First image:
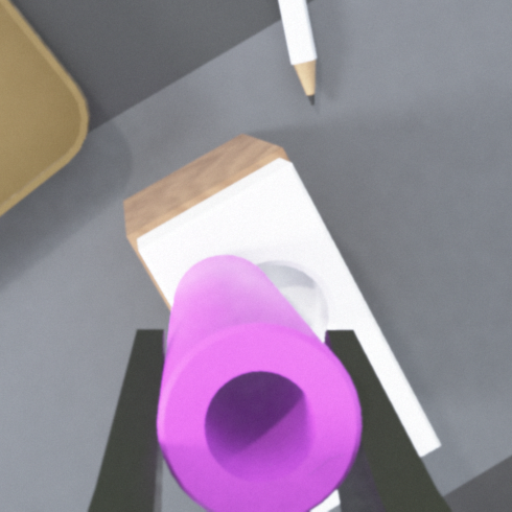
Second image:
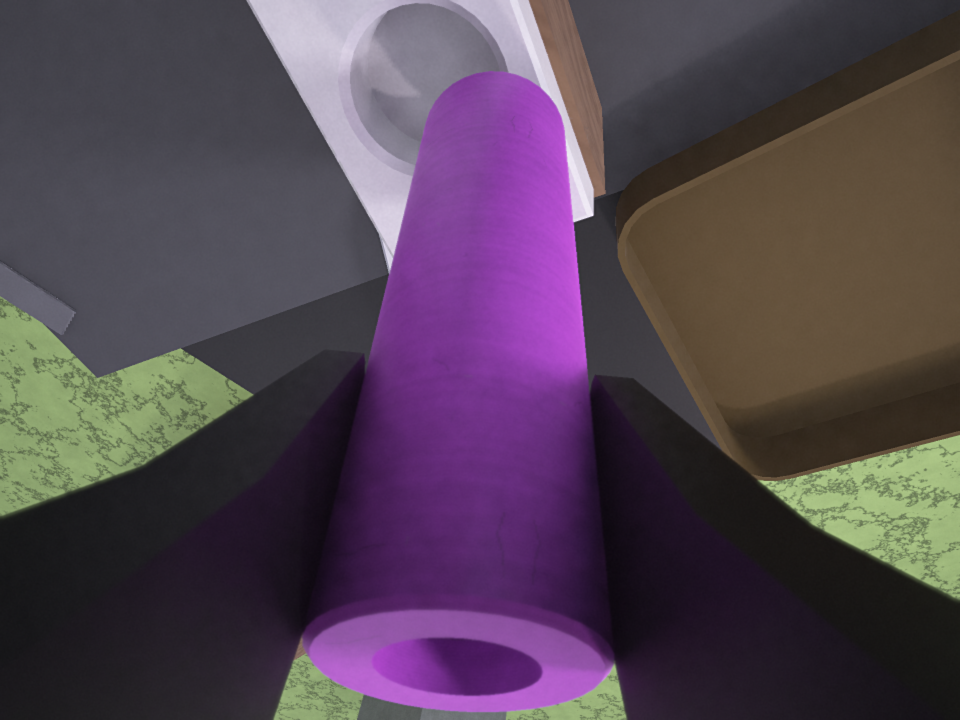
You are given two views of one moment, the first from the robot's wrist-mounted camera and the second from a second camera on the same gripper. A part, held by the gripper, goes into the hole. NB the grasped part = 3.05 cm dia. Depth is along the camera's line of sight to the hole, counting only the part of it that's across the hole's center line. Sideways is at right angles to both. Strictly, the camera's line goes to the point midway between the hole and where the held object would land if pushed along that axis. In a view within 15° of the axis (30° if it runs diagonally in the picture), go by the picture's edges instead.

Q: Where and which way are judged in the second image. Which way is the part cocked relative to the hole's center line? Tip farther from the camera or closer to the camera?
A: Closer

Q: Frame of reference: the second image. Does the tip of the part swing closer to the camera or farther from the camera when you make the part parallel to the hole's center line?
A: Farther

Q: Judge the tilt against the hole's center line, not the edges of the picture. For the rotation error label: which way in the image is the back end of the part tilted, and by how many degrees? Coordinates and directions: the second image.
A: Right, 8.3°

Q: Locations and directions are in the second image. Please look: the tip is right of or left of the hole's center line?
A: Right
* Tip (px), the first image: (224, 305)
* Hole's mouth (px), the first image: (276, 321)
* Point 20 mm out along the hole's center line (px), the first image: (292, 343)
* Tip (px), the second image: (494, 143)
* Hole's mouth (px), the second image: (423, 94)
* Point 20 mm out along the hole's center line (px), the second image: (401, 123)
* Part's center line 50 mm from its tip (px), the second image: (483, 292)
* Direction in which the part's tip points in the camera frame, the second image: [0.05, -0.72, 0.69]
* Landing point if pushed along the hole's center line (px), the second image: (496, 135)
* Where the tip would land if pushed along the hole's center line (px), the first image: (221, 301)

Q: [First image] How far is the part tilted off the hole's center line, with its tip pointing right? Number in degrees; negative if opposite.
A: 1.1

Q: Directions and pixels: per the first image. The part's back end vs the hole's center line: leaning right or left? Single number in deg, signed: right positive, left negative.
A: -1.1

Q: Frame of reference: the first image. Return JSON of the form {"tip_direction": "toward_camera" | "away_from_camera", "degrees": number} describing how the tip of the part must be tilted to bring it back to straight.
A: {"tip_direction": "toward_camera", "degrees": 9.3}
